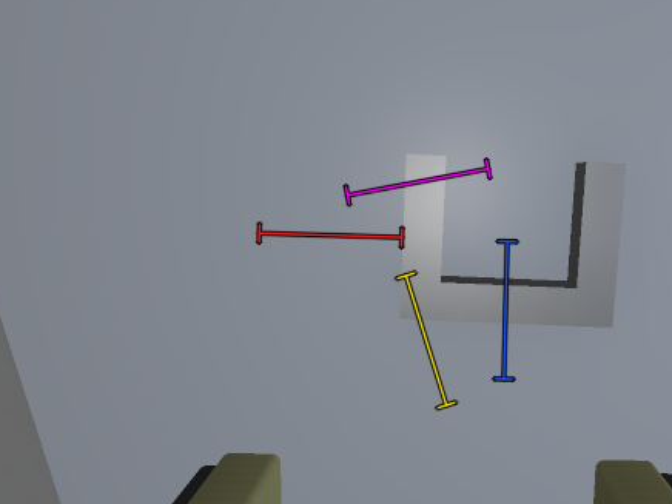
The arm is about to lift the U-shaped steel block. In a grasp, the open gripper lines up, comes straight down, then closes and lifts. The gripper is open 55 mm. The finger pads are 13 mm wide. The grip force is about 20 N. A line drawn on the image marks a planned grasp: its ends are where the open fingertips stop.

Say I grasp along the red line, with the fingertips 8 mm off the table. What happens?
A finger hits the U-shaped steel block on the way in.
